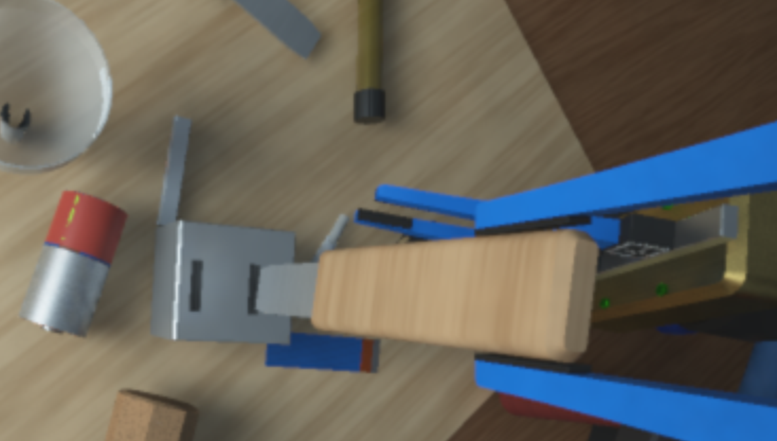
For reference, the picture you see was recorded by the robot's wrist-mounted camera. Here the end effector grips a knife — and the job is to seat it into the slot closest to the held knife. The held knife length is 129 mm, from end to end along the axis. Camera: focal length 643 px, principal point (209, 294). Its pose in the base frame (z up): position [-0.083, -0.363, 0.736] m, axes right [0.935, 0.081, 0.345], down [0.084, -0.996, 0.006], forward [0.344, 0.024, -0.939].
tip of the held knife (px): (259, 289)
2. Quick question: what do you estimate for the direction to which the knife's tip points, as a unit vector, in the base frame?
[-0.02, 0.01, -1.00]
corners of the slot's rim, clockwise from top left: (250, 264), (260, 264), (257, 315), (247, 314)
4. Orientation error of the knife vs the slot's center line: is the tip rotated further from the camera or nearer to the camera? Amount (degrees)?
nearer, 0.8°
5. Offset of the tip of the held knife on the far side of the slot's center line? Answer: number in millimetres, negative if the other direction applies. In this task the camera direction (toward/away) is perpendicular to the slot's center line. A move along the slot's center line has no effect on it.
-5
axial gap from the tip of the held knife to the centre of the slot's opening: 15 mm
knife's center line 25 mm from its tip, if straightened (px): (291, 289)
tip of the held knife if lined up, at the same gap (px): (271, 289)
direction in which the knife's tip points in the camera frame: [-0.36, -0.02, 0.93]
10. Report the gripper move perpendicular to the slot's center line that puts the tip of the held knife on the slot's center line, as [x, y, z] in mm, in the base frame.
[4.8, 0.3, 0.0]
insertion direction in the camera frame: [-0.34, -0.01, 0.94]
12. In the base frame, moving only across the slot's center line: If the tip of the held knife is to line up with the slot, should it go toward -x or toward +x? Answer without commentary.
+x
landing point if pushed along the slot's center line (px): (242, 289)
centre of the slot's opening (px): (254, 289)
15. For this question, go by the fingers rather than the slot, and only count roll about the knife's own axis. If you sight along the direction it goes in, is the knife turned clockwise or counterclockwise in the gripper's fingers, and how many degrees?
Clockwise, 8.2 degrees
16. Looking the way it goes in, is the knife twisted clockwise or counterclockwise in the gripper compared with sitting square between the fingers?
It's twisted clockwise in the gripper.
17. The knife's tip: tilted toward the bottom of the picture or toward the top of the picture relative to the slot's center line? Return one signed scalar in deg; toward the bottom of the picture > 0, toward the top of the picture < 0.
-0.6
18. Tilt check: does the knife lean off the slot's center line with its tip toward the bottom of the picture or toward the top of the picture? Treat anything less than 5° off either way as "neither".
neither
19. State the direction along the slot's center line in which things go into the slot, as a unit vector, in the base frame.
[0.00, 0.00, -1.00]
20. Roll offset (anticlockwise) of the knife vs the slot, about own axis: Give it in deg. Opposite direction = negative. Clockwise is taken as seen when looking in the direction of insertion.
-5.0
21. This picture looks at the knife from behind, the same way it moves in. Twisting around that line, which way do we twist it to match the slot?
Counterclockwise.
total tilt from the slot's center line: 1.0°
